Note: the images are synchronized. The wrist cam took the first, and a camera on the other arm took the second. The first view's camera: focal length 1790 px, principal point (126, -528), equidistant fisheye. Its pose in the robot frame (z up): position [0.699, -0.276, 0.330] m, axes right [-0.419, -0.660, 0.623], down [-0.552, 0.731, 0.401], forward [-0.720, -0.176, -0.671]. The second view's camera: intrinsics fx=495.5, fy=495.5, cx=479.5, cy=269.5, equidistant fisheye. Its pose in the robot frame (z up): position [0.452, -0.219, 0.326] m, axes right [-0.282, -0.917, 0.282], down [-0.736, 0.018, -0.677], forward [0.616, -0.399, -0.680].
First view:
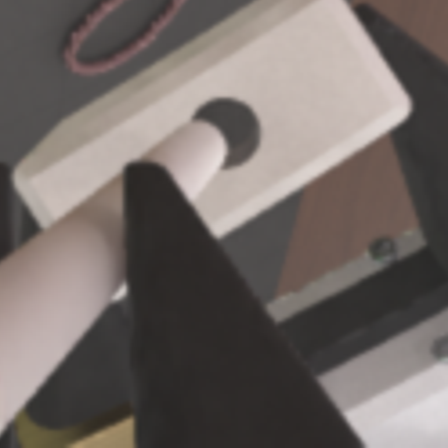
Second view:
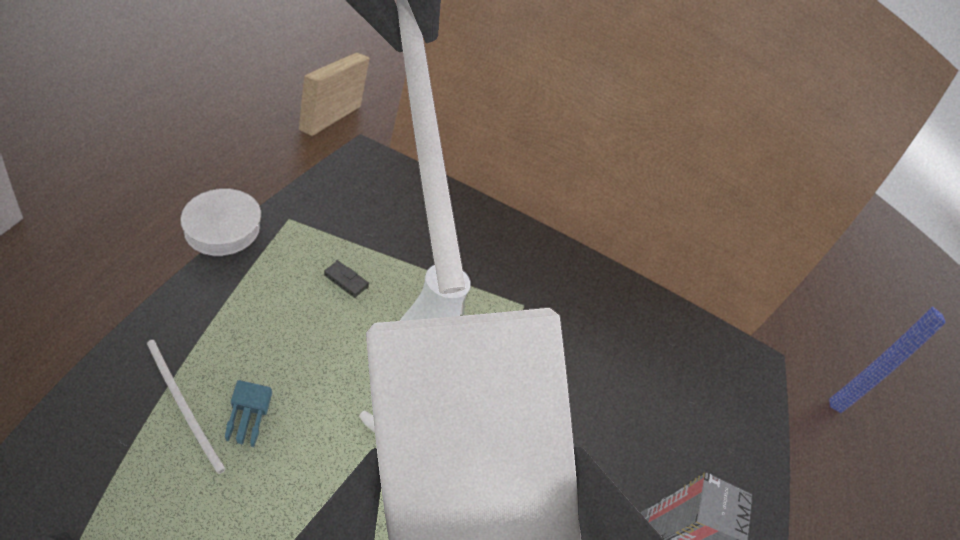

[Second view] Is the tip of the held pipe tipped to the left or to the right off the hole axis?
Right
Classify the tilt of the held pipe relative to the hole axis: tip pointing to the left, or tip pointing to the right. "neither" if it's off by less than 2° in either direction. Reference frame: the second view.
Right
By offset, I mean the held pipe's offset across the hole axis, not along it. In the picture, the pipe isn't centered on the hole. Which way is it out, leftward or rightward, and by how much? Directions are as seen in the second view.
Leftward, 3 mm
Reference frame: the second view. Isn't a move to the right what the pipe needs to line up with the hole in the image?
Yes
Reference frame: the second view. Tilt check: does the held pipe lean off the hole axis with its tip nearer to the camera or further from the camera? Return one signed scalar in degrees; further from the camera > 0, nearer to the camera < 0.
-3
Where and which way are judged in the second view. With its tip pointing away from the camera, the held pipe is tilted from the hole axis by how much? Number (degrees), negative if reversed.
-3
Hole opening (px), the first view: (224, 133)
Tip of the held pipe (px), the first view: (196, 149)
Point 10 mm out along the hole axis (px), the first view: (225, 141)
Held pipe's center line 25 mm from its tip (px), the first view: (171, 174)
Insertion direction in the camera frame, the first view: [0.05, 0.27, 0.96]
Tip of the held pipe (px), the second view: (452, 290)
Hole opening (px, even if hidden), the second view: (469, 318)
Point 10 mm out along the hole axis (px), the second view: (464, 277)
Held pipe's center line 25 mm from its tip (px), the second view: (436, 194)
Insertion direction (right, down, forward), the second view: [0.10, 0.98, -0.19]
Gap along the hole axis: 7 mm
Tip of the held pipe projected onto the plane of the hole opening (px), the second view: (455, 320)
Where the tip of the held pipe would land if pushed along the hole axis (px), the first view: (196, 143)
